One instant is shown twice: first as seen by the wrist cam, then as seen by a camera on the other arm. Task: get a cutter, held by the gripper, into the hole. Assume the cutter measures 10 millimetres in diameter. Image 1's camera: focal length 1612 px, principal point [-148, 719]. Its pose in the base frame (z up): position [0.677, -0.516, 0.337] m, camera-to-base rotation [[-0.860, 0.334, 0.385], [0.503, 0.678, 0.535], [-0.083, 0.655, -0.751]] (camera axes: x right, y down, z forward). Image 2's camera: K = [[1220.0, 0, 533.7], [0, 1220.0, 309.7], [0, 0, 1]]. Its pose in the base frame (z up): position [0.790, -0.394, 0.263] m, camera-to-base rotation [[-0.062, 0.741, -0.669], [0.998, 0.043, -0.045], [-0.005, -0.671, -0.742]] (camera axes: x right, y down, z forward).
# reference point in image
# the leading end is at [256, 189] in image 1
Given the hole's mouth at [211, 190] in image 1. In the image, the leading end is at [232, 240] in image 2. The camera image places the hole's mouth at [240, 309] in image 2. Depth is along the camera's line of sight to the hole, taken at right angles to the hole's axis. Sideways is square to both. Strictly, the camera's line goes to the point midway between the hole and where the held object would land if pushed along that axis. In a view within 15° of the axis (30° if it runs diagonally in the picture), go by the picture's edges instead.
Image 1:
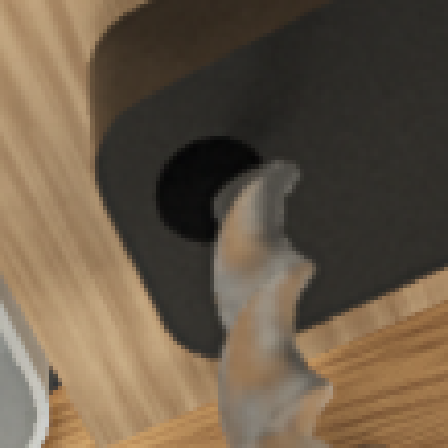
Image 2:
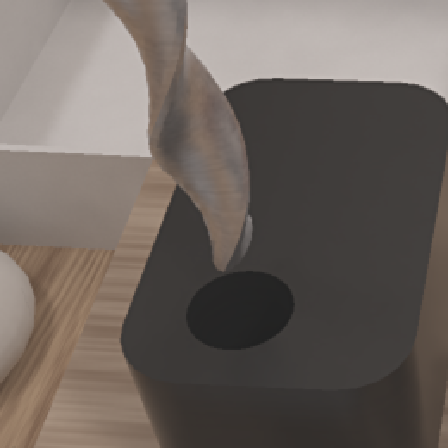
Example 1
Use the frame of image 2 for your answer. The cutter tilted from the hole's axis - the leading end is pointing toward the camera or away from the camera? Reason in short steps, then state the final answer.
Leading end at [232, 240]
30 mm back along its center line: [157, 38]
If it were straight, that would be at [176, 29]
The difference has a component of 4.9 px toward the camera
At about 5.67 px/mm, that's 4.9 / 5.67 = 0.9 mm
Its rear end leans asin(0.9 / 30) = 2° that way, so its leading end points away from the camera
Answer: Away
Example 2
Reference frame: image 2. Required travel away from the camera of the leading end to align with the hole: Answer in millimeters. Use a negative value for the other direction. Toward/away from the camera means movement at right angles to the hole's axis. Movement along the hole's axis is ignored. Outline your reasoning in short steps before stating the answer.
Image 2: leading end at [232, 240], hole at [240, 309]
Image 1: leading end at [256, 189], hole at [211, 190]
Let g be the gap along the axis, d the offset away from image 2's camera, and s the offset to the right in image 2
s ≈ 1.2 mm
In image 2 it looks 8.2 mm out along the axis: 0.69 g + 0.72 d = 8.2
In image 1 it looks 1.1 mm out along the axis: 0.4 g - 0.52 d + 0.75 s = 1.1
Solving: g = 6.8 mm, d = 4.9 mm
Answer: -4.9
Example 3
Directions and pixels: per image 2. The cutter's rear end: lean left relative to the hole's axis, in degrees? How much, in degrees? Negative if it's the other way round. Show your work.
Leading end at [232, 240]
30 mm back along its center line: [157, 38]
If it were straight, that would be at [176, 29]
The difference has a component of 20.8 px left
At about 10.18 px/mm, that's 20.8 / 10.18 = 2.0 mm
Its rear end leans asin(2.0 / 30) = 4° that way, so its leading end points right
Answer: 4
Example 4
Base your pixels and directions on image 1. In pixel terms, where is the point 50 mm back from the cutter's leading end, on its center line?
[276, 409]
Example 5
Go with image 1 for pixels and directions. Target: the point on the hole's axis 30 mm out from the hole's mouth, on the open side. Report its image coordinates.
[236, 310]
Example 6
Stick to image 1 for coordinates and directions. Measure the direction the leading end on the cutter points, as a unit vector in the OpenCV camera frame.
[0.15, -0.64, 0.76]
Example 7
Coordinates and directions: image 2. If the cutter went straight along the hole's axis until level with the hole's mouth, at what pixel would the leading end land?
[242, 279]
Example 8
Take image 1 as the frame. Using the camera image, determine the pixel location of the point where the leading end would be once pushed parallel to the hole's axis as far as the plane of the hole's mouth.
[249, 164]
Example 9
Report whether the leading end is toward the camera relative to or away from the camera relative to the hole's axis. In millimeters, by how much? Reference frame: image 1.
Toward, 1.6 mm
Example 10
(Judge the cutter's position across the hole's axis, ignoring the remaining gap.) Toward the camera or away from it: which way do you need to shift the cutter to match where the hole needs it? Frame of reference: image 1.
Away
